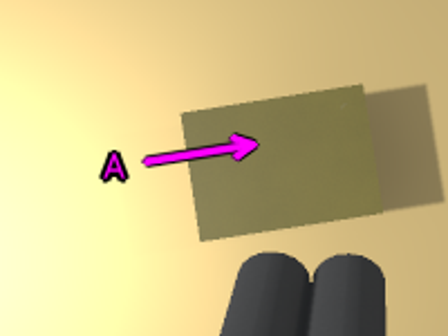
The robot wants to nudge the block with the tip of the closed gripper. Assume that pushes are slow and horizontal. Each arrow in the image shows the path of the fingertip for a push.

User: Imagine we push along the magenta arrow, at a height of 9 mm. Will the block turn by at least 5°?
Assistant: Yes.
